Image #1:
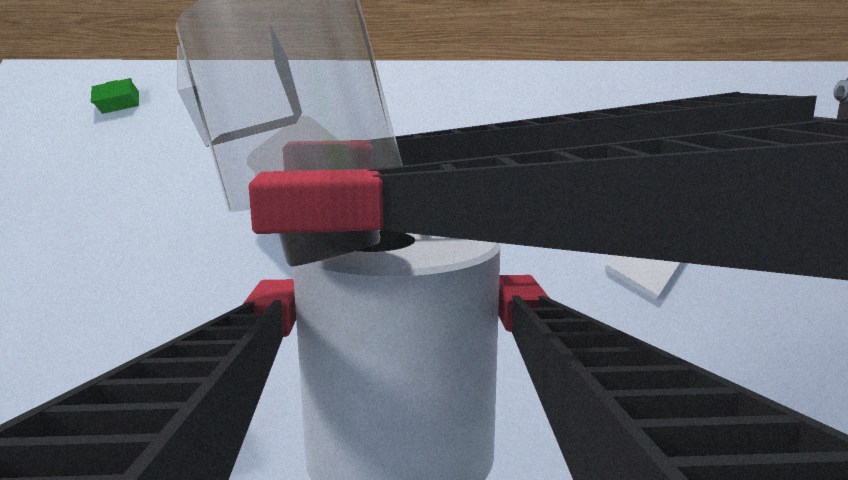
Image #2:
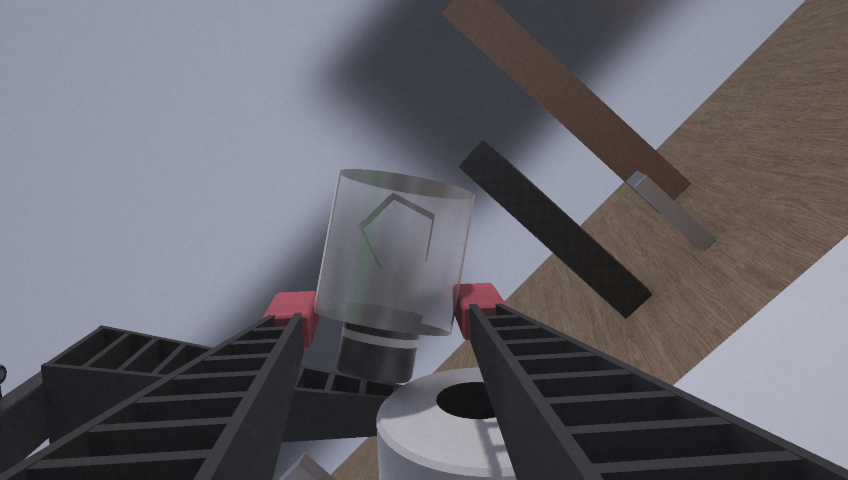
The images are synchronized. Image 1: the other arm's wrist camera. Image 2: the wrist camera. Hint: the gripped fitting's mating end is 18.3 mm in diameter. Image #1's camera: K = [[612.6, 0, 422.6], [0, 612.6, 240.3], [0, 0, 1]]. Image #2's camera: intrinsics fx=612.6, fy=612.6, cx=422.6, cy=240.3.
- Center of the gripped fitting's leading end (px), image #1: (335, 254)
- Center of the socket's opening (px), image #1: (374, 240)
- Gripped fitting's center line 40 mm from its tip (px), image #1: (278, 45)
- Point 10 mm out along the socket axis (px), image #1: (373, 197)
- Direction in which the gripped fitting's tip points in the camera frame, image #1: [0.25, 0.96, 0.07]
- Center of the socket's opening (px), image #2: (476, 399)
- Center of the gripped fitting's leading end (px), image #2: (373, 374)
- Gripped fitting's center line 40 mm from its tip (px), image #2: (402, 209)
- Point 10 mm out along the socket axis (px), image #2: (476, 358)
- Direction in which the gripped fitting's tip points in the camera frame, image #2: [-0.17, 0.98, -0.04]
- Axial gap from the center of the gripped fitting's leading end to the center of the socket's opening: 4.0 mm
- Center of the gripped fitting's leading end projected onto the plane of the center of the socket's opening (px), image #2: (374, 389)
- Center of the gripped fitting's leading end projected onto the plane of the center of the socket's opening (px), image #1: (335, 274)

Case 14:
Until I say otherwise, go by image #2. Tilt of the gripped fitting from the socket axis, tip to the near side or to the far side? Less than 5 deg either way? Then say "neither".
Near side

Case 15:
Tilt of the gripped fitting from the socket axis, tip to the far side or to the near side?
Near side

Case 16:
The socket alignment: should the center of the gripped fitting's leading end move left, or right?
Right

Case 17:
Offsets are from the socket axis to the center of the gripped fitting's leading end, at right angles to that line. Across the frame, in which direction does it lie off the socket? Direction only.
left

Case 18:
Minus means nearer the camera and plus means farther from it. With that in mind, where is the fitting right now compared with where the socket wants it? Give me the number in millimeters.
+6.8 mm

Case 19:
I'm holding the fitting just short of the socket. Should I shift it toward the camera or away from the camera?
I should shift it toward the camera.

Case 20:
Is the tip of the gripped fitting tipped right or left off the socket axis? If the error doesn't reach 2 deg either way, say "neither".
Left

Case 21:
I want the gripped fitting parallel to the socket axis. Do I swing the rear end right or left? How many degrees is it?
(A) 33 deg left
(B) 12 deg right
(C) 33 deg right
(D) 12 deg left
D

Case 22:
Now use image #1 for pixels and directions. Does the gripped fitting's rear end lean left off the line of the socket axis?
Yes
